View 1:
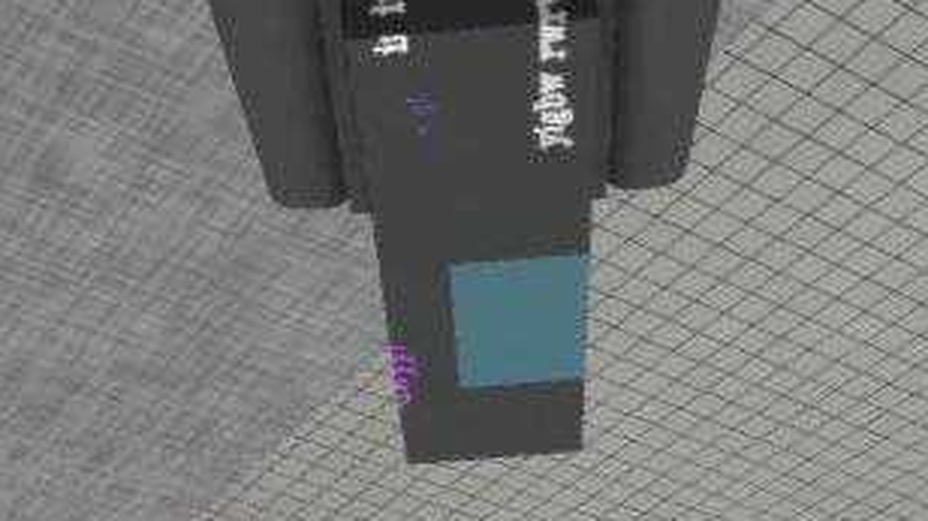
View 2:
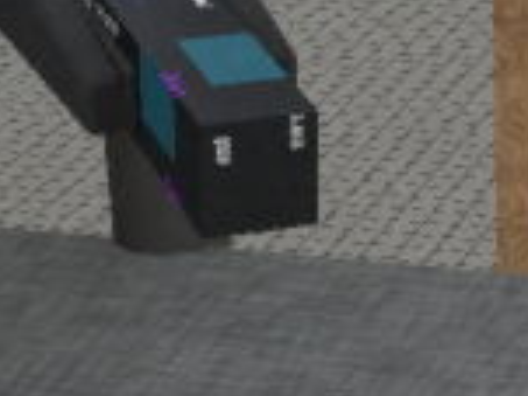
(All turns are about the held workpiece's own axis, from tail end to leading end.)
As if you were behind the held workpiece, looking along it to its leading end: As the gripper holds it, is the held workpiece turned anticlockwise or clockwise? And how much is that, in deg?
2° anticlockwise
